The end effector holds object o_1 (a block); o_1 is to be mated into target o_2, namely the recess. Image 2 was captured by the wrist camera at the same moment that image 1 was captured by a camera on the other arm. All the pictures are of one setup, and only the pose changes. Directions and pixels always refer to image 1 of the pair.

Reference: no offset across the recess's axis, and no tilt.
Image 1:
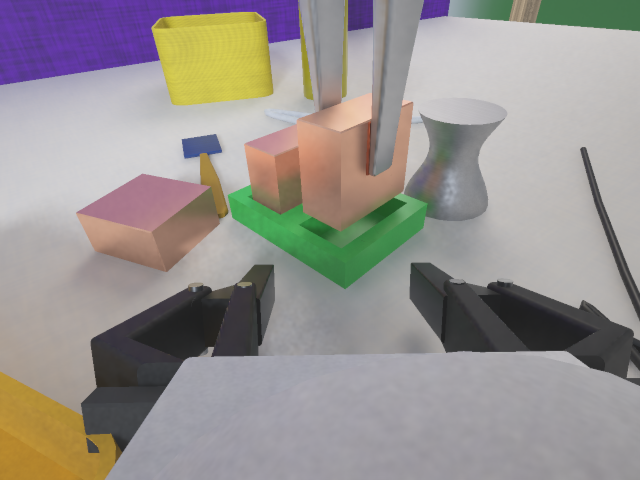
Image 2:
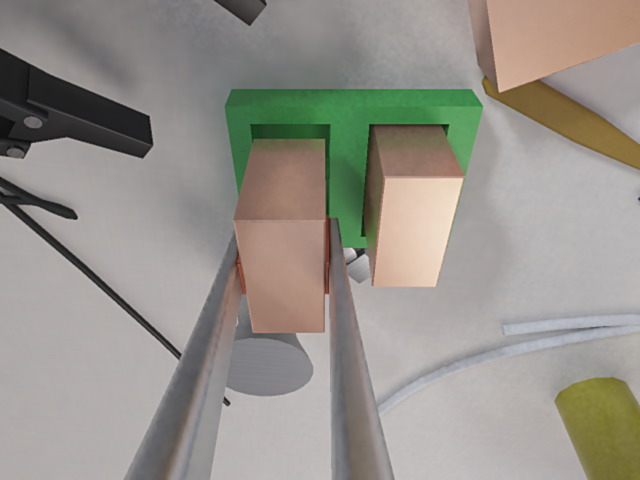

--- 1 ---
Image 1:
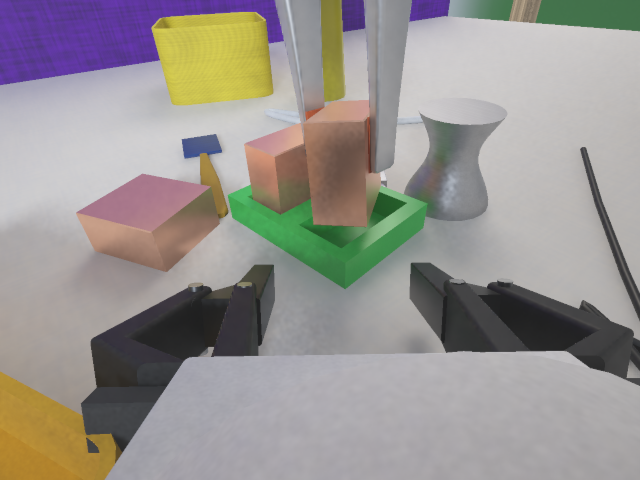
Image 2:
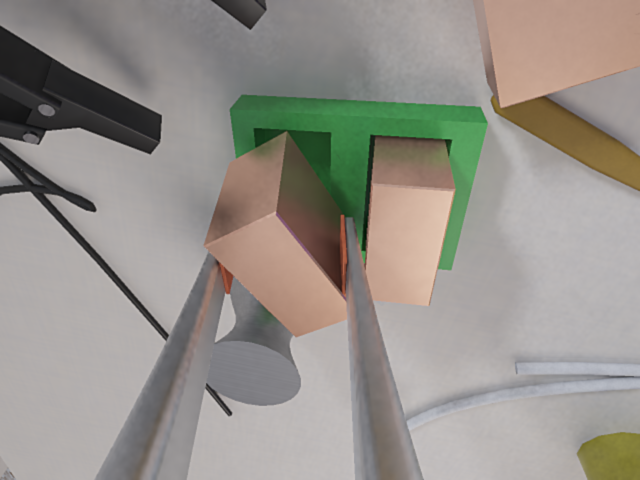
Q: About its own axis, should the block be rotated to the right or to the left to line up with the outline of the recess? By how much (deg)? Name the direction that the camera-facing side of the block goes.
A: left, 30°
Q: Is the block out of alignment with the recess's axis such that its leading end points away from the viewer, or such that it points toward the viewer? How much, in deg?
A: toward, 8°
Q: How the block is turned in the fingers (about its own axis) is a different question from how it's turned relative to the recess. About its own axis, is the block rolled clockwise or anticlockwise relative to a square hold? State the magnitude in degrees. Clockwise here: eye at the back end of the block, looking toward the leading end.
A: anticlockwise, 30°

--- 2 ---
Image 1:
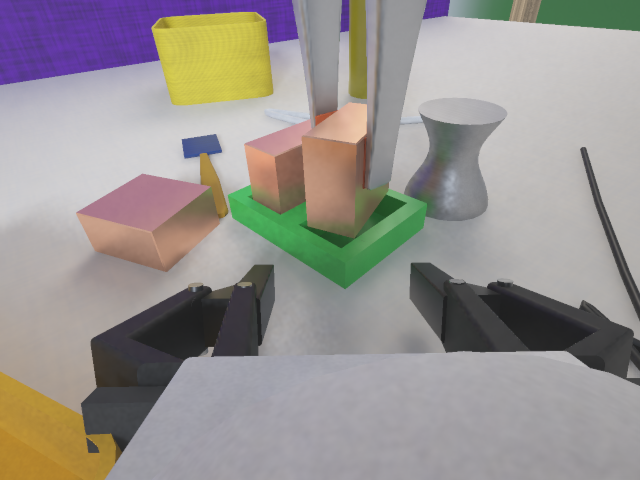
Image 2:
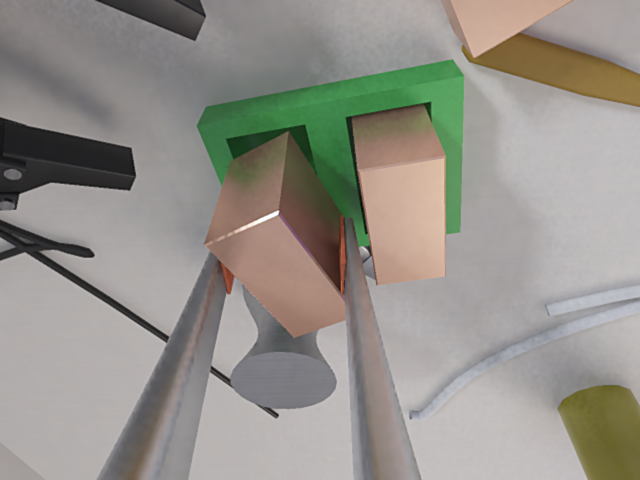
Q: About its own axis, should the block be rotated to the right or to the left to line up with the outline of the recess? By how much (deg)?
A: left, 17°
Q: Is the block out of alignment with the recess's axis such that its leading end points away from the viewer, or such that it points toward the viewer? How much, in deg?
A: 0°
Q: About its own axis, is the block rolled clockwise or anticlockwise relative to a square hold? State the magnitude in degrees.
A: anticlockwise, 28°

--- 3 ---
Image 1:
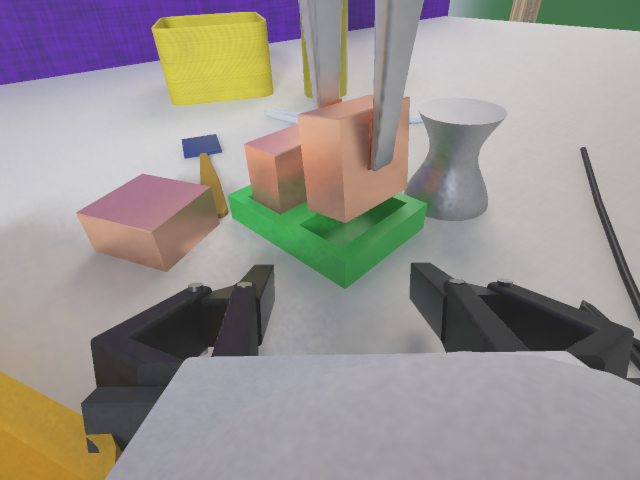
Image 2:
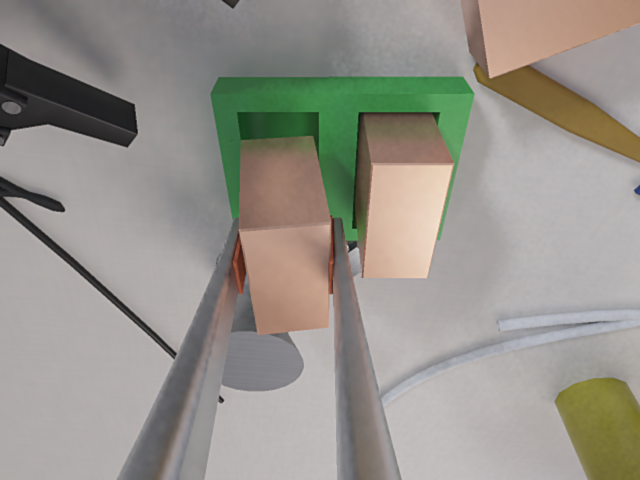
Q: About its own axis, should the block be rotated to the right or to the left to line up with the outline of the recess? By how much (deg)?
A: 0°
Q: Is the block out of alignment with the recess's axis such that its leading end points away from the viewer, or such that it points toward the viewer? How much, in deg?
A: toward, 7°
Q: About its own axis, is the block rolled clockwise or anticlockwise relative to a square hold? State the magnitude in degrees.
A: 0°

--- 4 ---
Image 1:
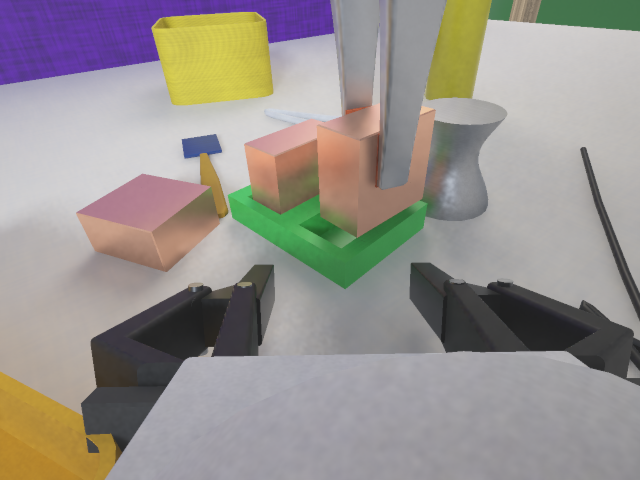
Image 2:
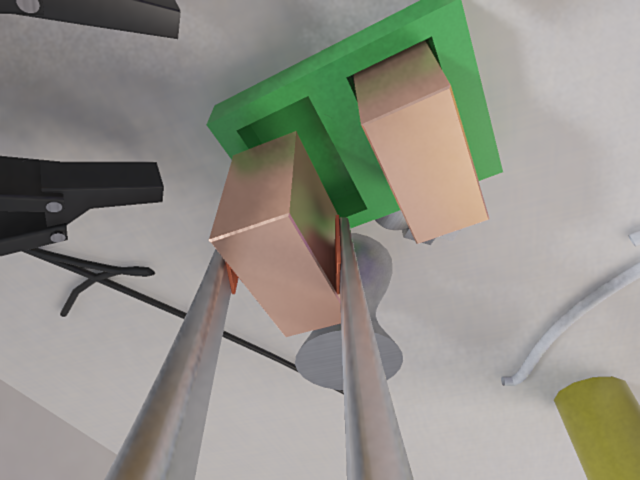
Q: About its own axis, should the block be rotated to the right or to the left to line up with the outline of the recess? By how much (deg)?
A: right, 4°
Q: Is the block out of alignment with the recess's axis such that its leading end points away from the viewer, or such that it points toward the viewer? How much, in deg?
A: 0°
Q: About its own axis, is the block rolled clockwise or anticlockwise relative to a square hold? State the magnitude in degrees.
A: anticlockwise, 22°
